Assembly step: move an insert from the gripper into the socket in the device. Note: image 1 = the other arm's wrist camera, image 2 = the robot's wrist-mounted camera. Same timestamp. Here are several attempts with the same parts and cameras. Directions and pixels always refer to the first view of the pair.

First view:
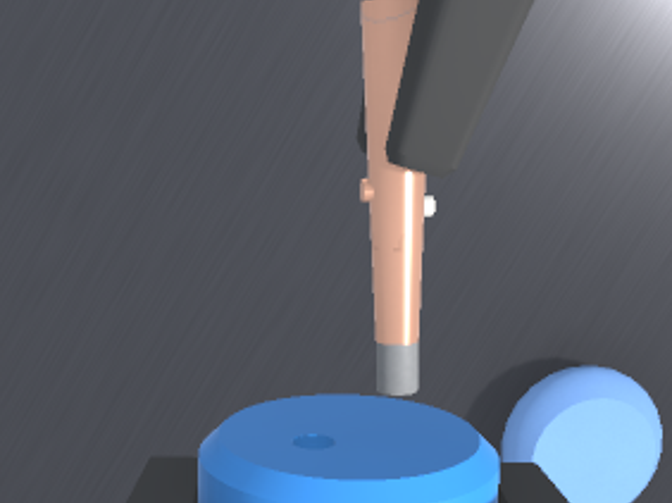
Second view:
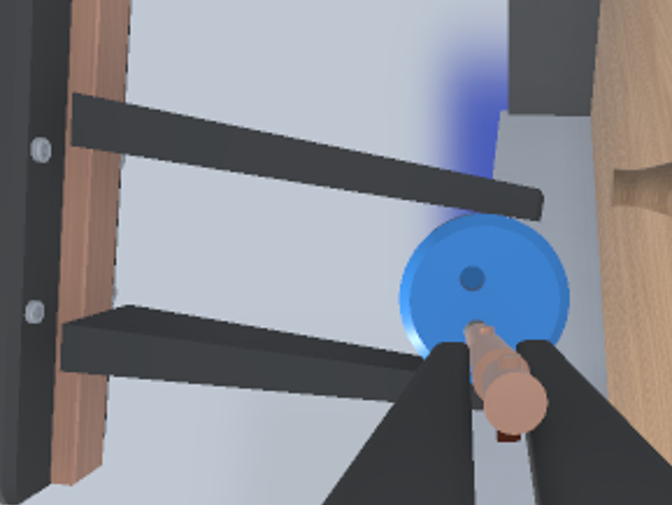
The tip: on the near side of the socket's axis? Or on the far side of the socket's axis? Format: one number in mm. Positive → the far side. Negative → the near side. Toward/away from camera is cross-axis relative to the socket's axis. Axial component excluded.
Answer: +3.1
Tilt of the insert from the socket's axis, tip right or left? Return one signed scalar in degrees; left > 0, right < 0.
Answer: -2
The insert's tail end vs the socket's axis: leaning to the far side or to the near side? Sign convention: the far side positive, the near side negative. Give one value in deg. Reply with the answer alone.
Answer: +3
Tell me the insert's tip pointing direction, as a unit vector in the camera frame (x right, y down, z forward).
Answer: [0.01, 0.99, 0.11]
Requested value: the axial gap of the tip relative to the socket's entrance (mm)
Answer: 5.9 mm

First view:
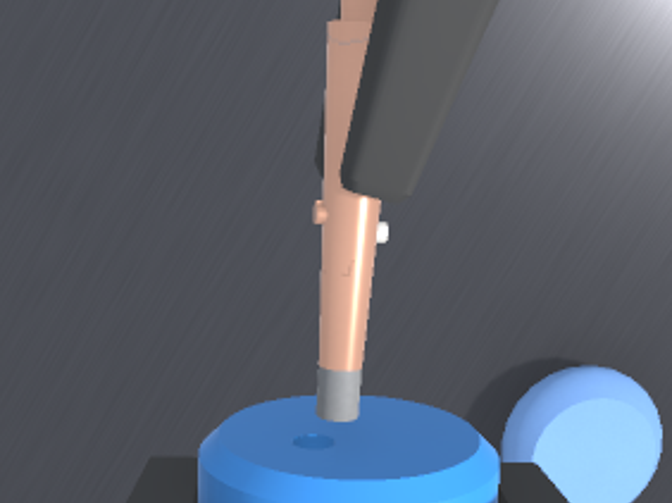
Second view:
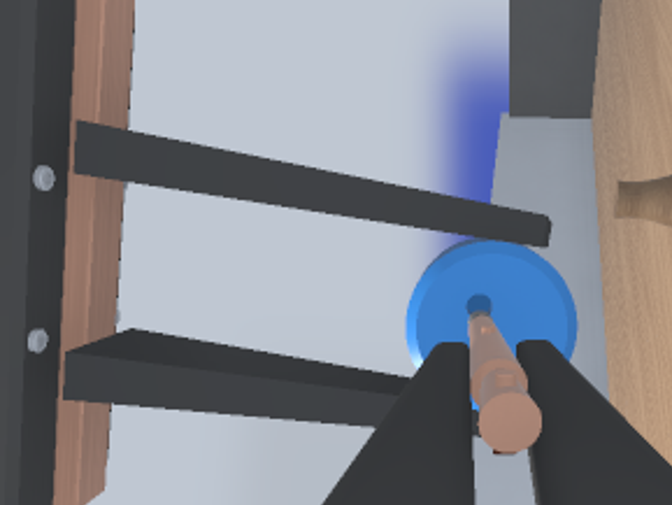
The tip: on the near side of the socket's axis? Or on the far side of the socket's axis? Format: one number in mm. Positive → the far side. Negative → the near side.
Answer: +0.7
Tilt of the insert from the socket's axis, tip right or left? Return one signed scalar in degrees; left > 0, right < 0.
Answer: +2
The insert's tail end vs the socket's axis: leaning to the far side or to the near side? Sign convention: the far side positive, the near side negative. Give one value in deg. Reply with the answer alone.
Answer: +3
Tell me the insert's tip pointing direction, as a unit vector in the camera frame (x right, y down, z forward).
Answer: [-0.07, 0.99, 0.12]
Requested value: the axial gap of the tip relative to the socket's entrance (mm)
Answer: 3.1 mm

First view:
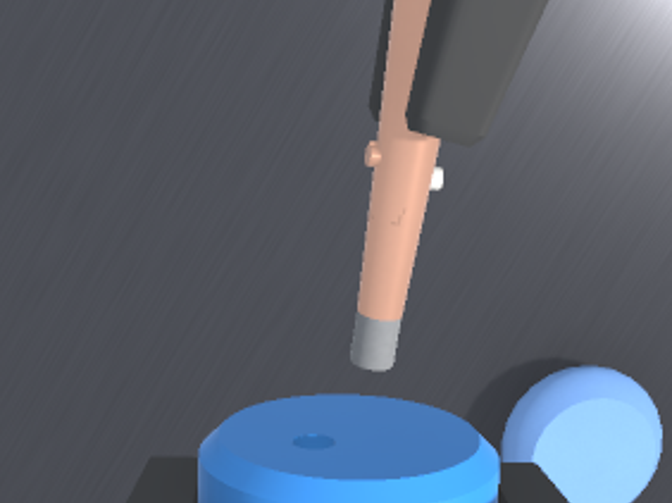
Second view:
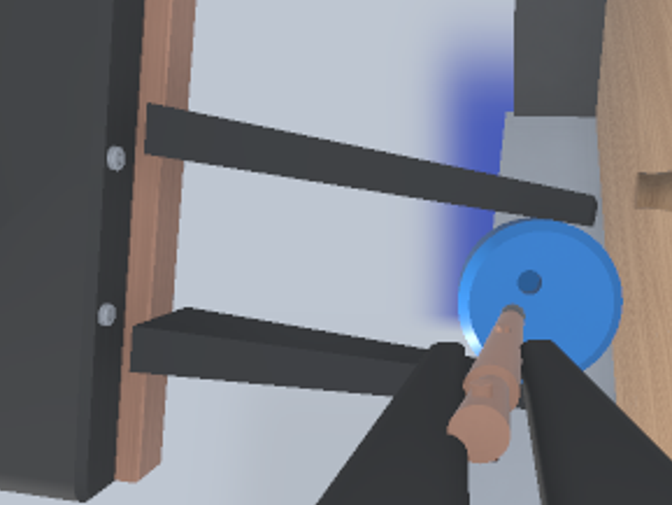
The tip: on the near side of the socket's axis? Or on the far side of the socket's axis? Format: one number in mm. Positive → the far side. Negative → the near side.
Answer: -3.1
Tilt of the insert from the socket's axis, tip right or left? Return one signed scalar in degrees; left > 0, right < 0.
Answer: +7
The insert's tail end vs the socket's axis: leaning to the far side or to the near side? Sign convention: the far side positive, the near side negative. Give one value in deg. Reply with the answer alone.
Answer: -7
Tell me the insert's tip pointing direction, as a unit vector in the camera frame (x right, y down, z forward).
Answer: [-0.15, 0.95, 0.27]
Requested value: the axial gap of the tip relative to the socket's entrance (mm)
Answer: 11.1 mm

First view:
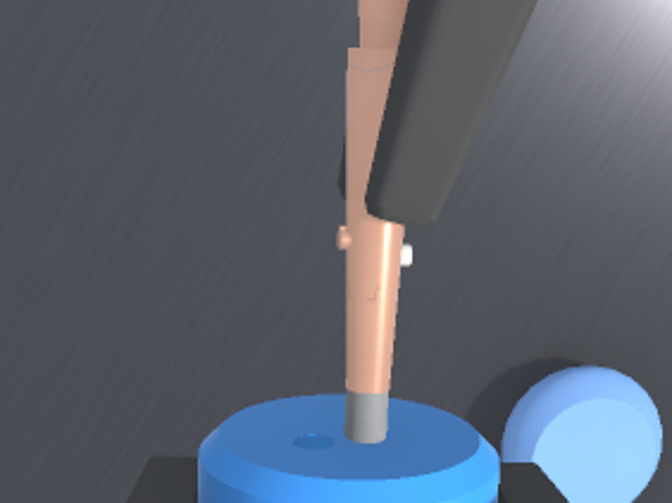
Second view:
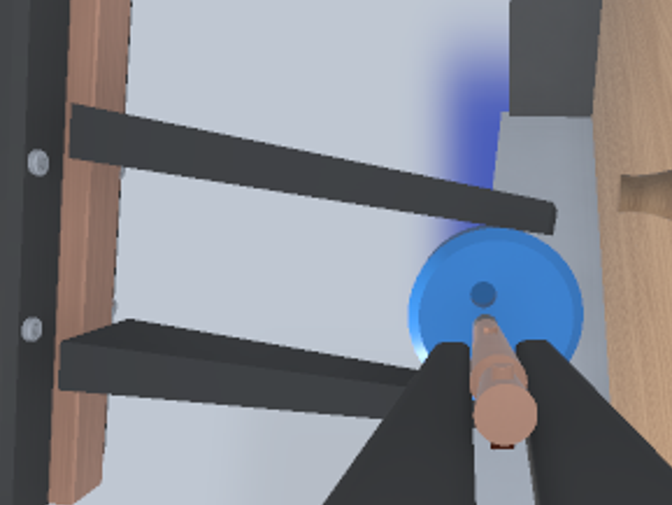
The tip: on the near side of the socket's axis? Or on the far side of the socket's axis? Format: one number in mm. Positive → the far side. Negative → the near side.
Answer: +1.8
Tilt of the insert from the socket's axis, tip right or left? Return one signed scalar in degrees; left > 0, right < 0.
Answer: +1
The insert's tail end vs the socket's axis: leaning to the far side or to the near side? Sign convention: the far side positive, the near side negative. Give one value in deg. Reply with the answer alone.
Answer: +1
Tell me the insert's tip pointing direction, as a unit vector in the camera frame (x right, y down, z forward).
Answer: [-0.04, 0.99, 0.15]
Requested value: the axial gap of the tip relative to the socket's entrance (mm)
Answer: 0.2 mm
